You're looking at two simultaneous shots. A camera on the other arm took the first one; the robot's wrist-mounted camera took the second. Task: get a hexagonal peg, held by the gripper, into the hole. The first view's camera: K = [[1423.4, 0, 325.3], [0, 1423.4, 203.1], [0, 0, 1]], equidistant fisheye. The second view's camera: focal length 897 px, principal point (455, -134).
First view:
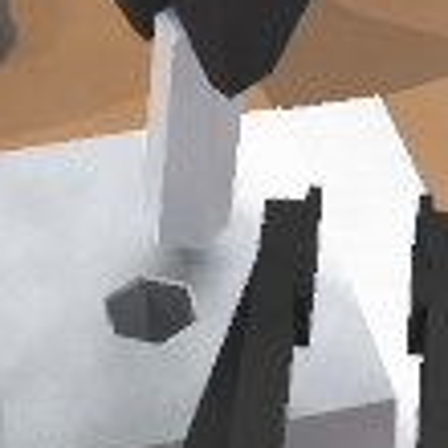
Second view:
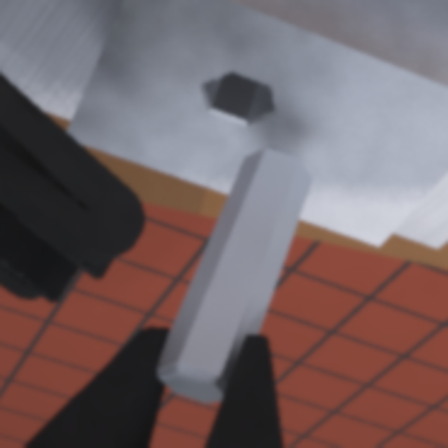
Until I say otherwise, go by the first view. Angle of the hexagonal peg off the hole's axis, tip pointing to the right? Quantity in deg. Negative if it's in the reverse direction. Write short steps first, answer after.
Tip at (185, 223)
20 mm back along its center line: (197, 94)
If it were straight, that would be at (175, 85)
The difference has a component of 21.2 px to the right
At about 9.21 px/mm, that's 21.2 / 9.21 = 2.3 mm
Its rear end leans asin(2.3 / 20) = 7° that way, so its tip points to the left
Answer: -7
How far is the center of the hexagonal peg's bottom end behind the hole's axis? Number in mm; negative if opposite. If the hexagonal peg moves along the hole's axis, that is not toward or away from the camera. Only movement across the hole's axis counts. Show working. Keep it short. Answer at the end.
The first view: tip at (185, 223), hole at (151, 308)
The second view: tip at (280, 163), hole at (239, 99)
Let g be the gap along the axis, d the offset away from the first view's camera, and s the offset to the right in the first view
s ≈ 4.8 mm
In the first view it looks 9.5 mm out along the axis: 0.71 g + 0.7 d - 0.01 s = 9.5
In the second view it looks 8.5 mm across the axis (right is positive): 0.96 d - 0.27 s = 8.5
Solving: g = 3.4 mm, d = 10.2 mm
Answer: 10.2
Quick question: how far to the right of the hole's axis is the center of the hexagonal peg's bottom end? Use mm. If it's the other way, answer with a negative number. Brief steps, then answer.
Tip at (185, 223), hole at (151, 308)
Gap along the axis ≈ 3.5 mm
Pushed straight in, it lands at (186, 245)
Its miss has a component of 40.7 px to the right
Scale that way ≈ 8.55 px/mm
Offset = 40.7 / 8.55 = 4.8 mm
Answer: 4.8
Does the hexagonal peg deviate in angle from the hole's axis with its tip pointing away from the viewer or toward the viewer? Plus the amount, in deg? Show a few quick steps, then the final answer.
If it were straight, the hexagonal peg would be seen about 49° from end-on
It's seen about 44° from end-on
Its rear end leans 49 - 44 = 5° toward the viewer, so its tip points away from the viewer
Answer: away, 5°
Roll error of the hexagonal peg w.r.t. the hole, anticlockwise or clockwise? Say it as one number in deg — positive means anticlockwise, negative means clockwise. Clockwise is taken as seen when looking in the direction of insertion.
11
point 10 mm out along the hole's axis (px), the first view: (144, 243)
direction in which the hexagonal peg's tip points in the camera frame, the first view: [-0.13, 0.71, 0.69]
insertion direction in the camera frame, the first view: [-0.01, 0.76, 0.65]
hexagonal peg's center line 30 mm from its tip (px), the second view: (195, 382)
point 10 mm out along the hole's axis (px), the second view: (220, 159)
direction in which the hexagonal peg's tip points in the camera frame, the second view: [0.19, -0.62, 0.76]
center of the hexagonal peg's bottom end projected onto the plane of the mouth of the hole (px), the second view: (285, 143)
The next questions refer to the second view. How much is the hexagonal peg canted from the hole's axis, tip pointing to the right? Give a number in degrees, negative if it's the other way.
6
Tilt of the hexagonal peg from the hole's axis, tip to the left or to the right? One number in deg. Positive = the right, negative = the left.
6
